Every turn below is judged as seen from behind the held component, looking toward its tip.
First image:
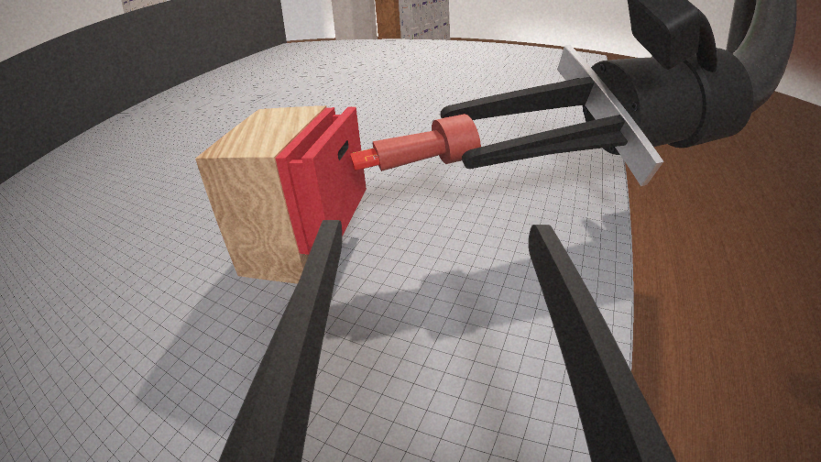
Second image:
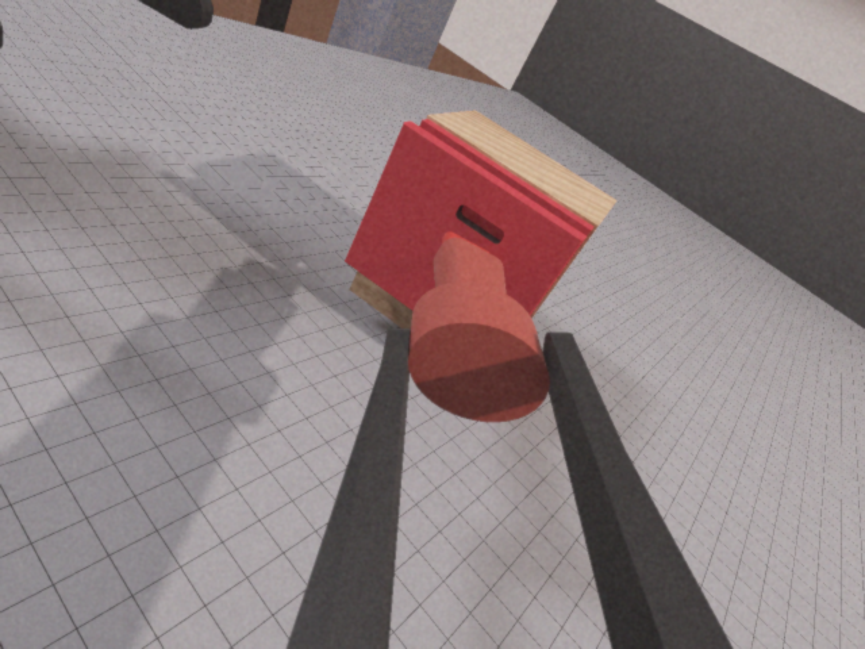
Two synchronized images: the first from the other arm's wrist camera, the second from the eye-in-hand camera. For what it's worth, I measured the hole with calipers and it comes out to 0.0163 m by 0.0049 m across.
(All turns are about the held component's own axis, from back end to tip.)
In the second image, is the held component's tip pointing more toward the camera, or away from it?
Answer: Away
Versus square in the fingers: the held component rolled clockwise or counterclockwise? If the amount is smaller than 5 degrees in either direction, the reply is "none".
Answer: Clockwise
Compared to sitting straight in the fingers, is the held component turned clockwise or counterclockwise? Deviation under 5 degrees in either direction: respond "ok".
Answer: Clockwise
